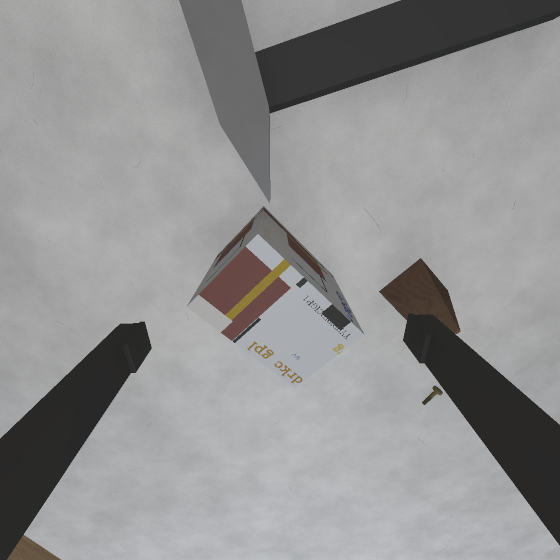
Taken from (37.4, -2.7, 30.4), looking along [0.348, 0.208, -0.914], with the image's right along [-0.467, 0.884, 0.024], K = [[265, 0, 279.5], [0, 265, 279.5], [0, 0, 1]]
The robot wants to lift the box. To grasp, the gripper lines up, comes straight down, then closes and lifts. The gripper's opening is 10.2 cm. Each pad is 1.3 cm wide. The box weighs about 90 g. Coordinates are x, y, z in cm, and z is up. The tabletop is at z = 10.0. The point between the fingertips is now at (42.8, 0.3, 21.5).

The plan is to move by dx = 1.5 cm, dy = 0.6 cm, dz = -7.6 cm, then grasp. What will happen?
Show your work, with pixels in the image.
Open fingertips: (199, 288) and (348, 284)
Their height above the table: 4.0 cm
Way in: clear.
The fingers overlap it by 4.5 cm from their tips.
Width at the pads: 7.6 cm
Once gripped, the pads press on it about 20° from head-on.
Weight: about 90 g
Center of mass: (277, 286), 0.3 cm horizontally from the middle of where it's gripped
The pads can hold that.
Answer: It's held firmly, and lifts cleanly.

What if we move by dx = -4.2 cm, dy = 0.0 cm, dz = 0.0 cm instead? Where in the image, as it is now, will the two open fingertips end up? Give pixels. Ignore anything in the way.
(185, 242) and (482, 234)

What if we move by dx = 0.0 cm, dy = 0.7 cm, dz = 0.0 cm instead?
(165, 341) and (418, 333)

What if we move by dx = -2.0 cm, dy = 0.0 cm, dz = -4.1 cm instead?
(194, 258) and (392, 253)
